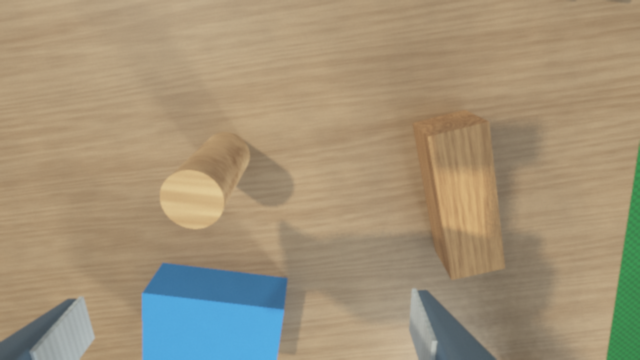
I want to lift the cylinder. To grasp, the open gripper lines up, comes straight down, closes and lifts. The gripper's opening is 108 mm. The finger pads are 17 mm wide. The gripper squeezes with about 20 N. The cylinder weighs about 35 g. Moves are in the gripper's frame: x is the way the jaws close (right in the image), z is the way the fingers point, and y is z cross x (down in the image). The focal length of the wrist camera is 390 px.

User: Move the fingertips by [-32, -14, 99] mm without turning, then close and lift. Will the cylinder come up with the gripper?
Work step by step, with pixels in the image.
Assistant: Open fingertips: [122, 179] and [314, 175]
Their height above the table: 47 mm
Way in: clear.
The fingers overlap it by 32 mm from their tips.
Width at the pads: 31 mm
Once gripped, the pads press on it head-on.
Weight: about 35 g
Center of mass: [212, 173], 0 mm horizontally from the middle of where it's gripped
The pads can hold that.
Answer: Yes

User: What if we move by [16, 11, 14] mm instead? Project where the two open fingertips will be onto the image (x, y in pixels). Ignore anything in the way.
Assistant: [158, 314] and [441, 307]

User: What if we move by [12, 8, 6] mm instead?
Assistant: [139, 322] and [438, 315]

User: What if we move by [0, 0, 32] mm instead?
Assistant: [132, 264] and [392, 258]

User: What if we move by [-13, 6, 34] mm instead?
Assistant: [107, 275] and [361, 269]

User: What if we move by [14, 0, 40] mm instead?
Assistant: [171, 253] and [420, 247]

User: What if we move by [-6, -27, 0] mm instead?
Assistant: [51, 248] and [395, 239]
